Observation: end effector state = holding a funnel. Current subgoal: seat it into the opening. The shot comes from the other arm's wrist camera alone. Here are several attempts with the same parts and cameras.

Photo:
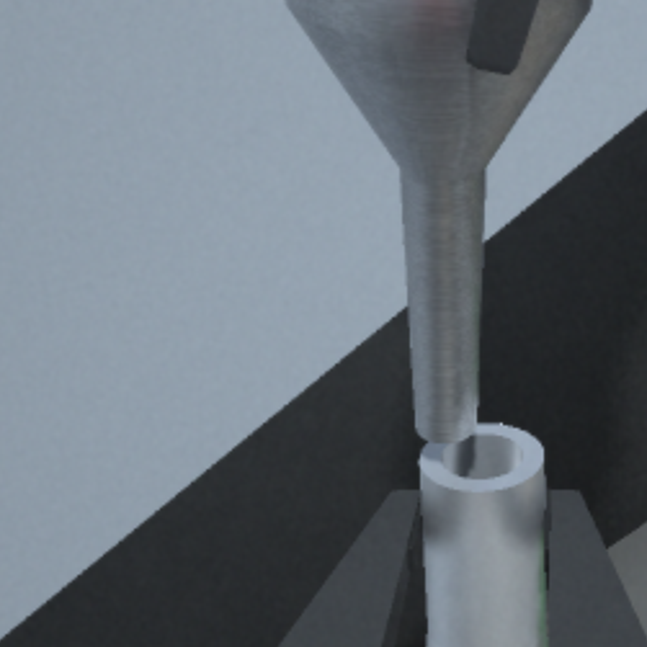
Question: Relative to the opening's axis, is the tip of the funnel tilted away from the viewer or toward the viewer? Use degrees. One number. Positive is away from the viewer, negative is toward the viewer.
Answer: 7

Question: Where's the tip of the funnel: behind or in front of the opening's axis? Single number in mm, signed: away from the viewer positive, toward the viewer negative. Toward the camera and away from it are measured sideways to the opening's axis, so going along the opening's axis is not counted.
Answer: -1

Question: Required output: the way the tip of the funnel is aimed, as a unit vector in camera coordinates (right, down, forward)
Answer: [-0.04, 0.90, 0.44]

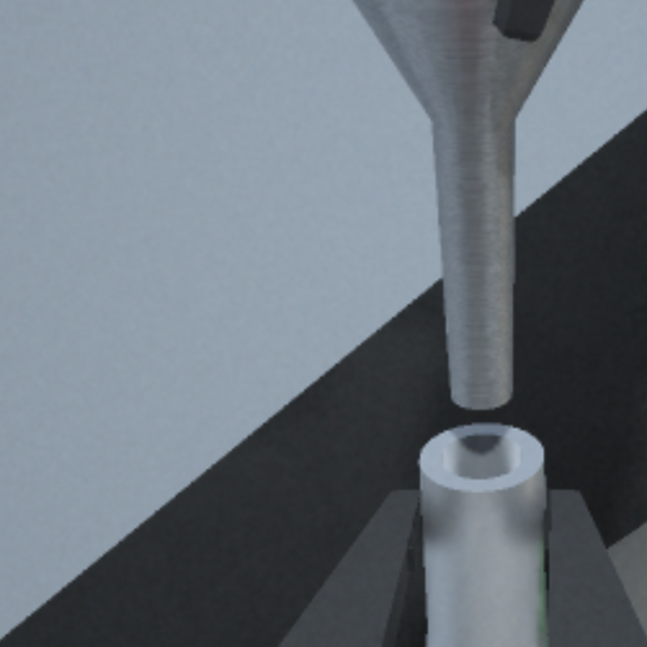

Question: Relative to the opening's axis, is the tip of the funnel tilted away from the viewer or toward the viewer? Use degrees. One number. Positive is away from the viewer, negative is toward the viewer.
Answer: 0

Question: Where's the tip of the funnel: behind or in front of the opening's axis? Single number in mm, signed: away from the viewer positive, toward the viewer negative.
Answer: 0

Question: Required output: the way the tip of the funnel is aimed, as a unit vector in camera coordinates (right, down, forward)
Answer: [0.00, 0.94, 0.33]

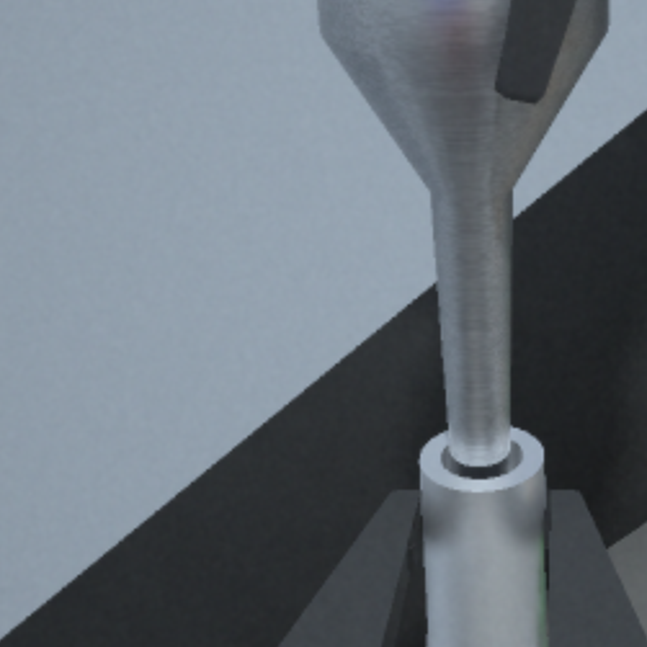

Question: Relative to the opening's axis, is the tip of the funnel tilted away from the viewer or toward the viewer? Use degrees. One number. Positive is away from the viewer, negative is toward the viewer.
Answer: 2

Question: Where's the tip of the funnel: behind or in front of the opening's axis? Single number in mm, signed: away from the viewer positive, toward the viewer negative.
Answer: 0

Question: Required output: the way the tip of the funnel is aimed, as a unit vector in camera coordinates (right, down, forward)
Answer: [0.00, 0.93, 0.36]

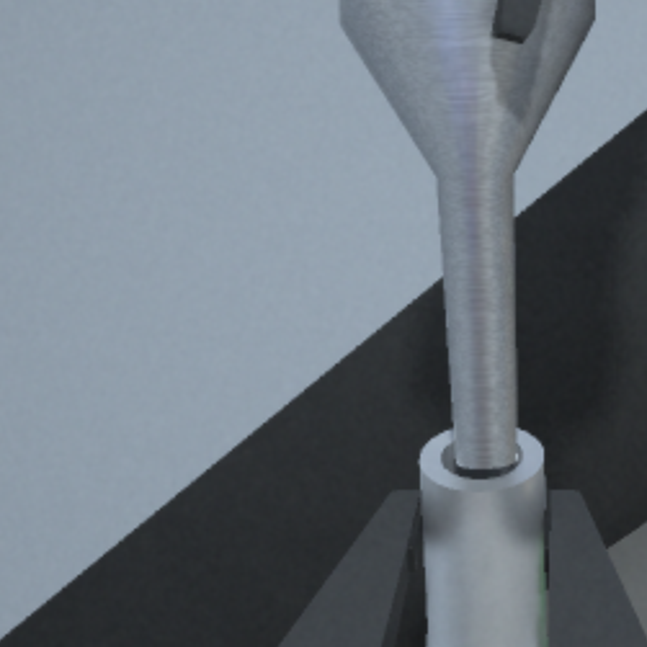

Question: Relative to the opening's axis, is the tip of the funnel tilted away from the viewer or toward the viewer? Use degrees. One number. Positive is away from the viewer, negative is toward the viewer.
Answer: -17

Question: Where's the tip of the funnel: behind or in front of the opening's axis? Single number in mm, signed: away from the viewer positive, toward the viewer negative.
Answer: -5

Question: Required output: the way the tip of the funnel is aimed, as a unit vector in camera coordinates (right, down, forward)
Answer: [0.04, 1.00, 0.03]

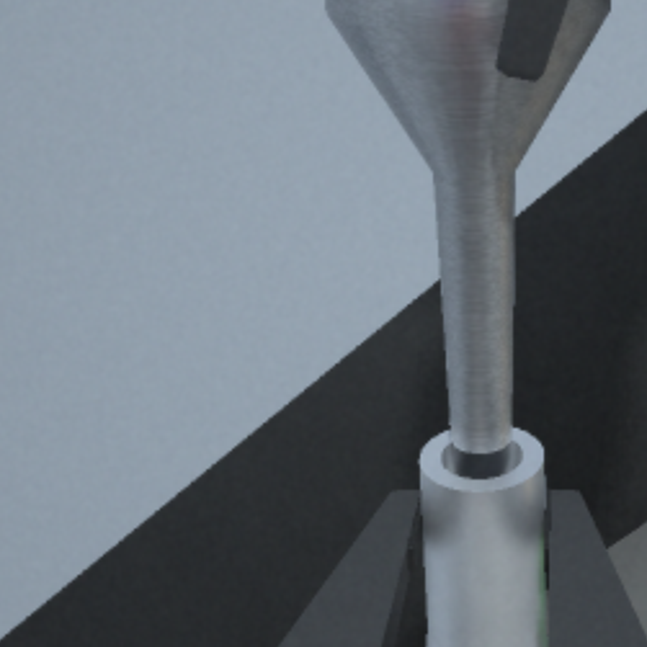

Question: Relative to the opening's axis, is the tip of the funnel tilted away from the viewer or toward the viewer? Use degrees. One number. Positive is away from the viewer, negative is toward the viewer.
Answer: 0

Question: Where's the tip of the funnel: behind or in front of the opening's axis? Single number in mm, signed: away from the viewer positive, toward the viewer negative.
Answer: 0

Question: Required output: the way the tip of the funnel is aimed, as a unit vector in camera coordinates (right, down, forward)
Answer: [0.00, 0.95, 0.32]

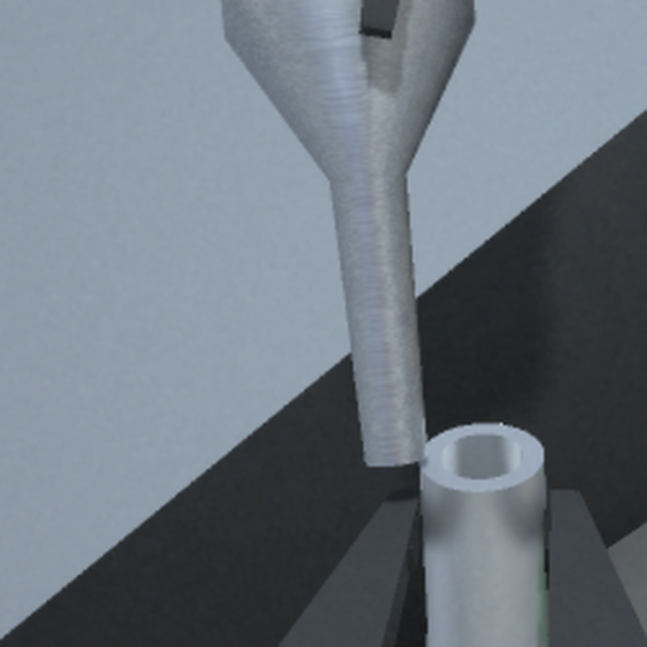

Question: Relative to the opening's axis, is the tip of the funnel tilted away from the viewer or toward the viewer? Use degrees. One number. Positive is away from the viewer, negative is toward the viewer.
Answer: -21

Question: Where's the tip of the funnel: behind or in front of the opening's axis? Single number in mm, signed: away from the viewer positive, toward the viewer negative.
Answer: -2

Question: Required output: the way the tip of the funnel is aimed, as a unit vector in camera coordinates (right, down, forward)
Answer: [0.11, 0.99, -0.03]

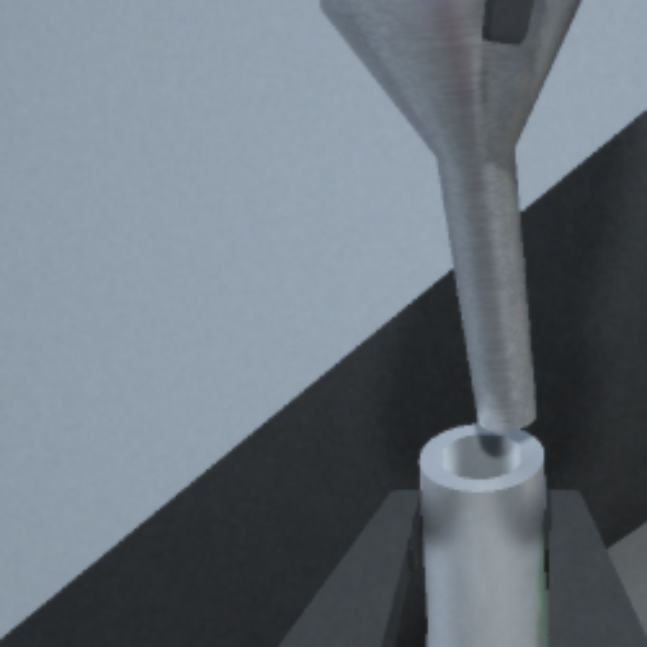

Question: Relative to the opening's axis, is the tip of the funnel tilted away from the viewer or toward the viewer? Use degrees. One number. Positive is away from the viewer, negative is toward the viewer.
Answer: -4

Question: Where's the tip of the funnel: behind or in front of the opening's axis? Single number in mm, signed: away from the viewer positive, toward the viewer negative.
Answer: 4

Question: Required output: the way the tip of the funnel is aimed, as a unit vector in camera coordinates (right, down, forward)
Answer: [0.10, 0.96, 0.27]

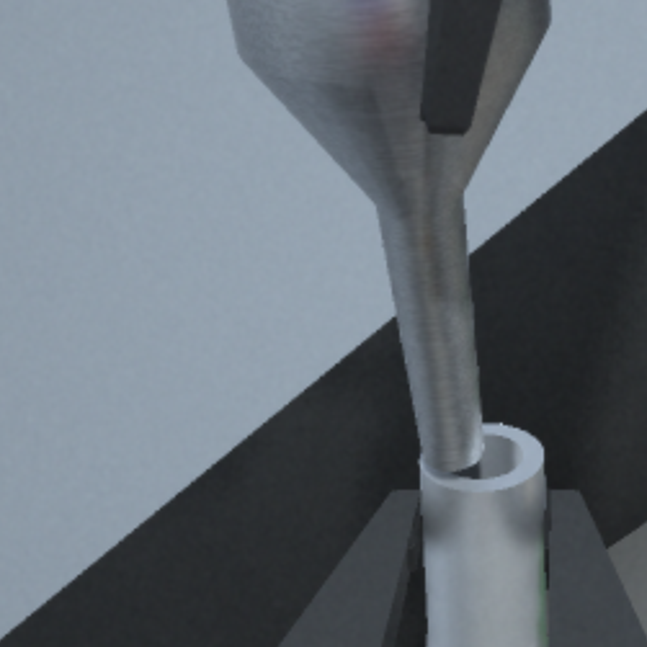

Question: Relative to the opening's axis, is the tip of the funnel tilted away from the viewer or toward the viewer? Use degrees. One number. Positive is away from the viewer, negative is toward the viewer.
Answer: 8

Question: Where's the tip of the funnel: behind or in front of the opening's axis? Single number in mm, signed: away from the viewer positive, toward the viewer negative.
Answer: -4

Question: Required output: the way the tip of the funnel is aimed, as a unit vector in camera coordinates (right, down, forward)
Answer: [0.06, 0.89, 0.46]
